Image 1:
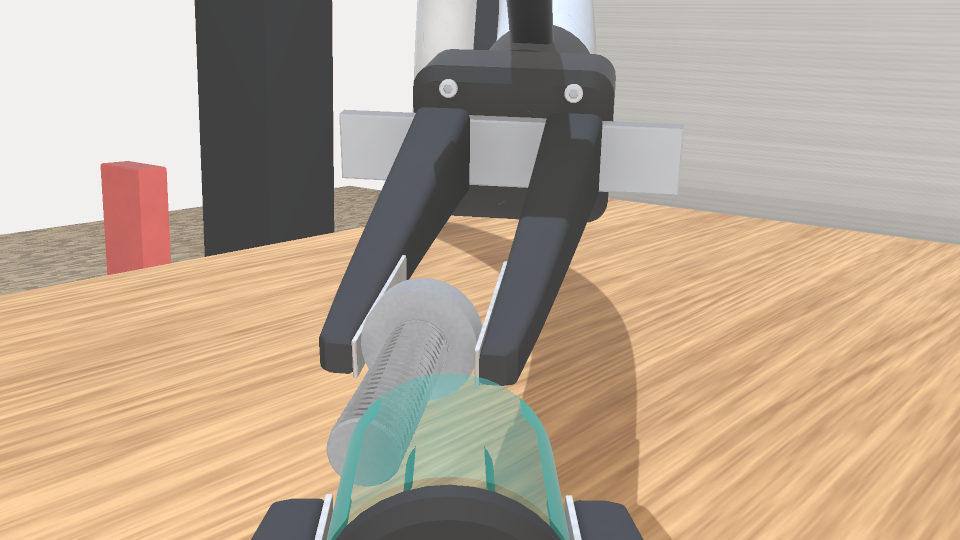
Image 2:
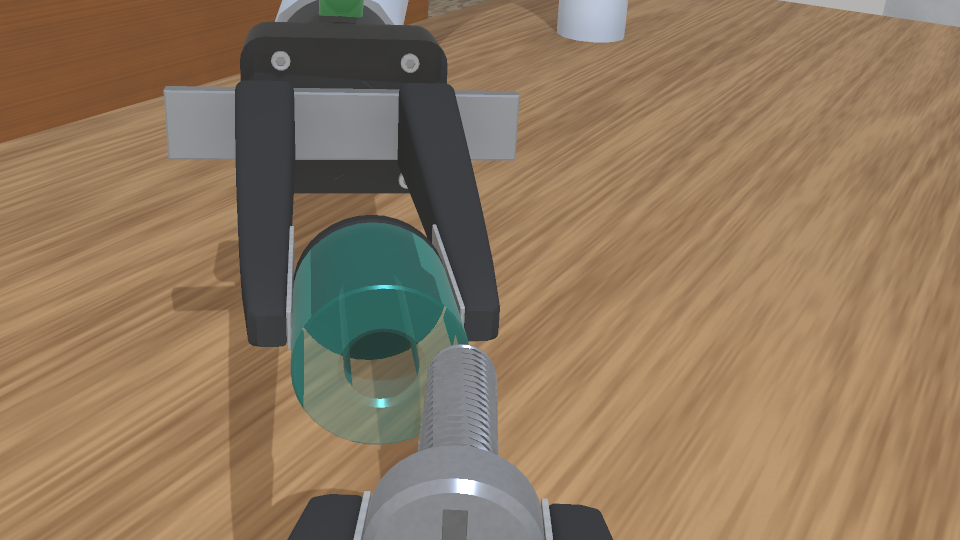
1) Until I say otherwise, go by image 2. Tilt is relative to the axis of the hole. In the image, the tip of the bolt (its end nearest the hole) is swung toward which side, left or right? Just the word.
right

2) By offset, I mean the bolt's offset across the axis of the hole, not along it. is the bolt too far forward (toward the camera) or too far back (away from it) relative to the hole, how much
too far back, 2.1 mm

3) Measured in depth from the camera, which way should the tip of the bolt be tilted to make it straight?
Toward the camera

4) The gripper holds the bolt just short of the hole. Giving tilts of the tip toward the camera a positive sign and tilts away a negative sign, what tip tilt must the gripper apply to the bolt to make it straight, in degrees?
+3.7°

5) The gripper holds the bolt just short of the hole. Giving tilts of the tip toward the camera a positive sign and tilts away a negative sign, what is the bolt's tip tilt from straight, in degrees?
-3.7°

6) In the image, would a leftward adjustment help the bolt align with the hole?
Yes

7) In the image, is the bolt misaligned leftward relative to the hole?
No
